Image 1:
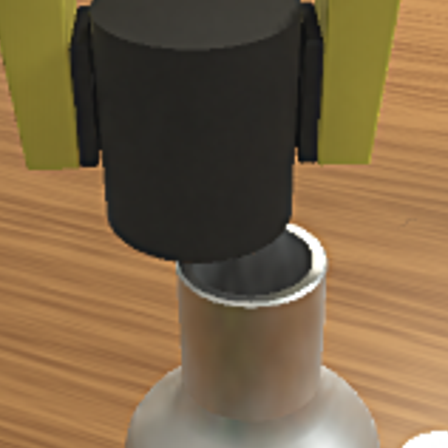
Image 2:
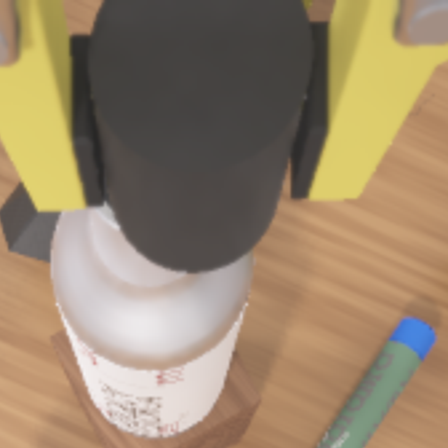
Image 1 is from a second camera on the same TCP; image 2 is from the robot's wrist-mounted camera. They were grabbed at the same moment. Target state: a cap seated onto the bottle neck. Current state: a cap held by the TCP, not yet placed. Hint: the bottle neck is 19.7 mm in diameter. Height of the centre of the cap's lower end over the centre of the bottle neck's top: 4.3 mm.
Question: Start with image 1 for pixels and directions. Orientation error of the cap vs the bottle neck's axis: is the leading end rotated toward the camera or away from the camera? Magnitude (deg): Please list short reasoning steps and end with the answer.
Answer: If it were straight, the cap would be seen about 57° from end-on
It's seen about 57° from end-on
Its top leans 57 - 57 = 0°
=> 0°
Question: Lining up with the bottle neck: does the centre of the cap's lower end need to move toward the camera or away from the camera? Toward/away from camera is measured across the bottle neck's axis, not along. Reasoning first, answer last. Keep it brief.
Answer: Image 1: leading end at [199, 210], bottle neck at [251, 257]
Image 2: leading end at [194, 186], bottle neck at [148, 166]
Let g be the gap along the axis, d the offset away from image 1's camera, and s the offset to the right in image 1
s ≈ -6.6 mm
In image 1 it looks 6.2 mm out along the axis: 0.81 g + 0.58 d + 0.02 s = 6.2
In image 2 it looks -2.7 mm out along the axis: 0.45 g - 0.89 d + 0.04 s = -2.7
Solving: g = 4.3 mm, d = 4.9 mm
=> Toward
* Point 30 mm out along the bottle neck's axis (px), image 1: [250, 40]
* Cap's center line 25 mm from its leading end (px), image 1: [196, 29]
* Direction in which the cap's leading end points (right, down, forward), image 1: [0.01, 0.78, 0.62]
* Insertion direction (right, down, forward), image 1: [0.03, 0.78, 0.62]
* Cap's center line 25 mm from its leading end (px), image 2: [198, 74]
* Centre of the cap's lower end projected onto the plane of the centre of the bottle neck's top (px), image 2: [193, 200]
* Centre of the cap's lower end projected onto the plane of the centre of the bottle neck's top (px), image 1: [200, 237]
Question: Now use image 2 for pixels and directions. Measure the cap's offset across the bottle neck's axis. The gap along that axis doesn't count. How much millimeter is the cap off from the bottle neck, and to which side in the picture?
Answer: 6.7 mm to the right
